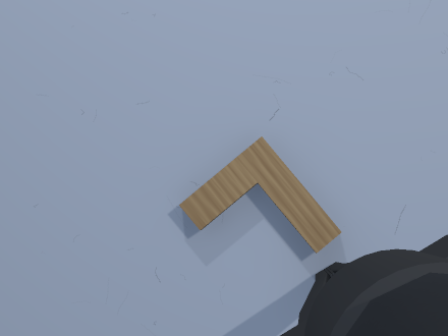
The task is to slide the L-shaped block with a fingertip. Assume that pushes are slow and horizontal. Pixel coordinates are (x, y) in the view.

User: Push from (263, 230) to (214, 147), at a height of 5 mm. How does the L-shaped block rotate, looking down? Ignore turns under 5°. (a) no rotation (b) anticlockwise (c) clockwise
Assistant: c
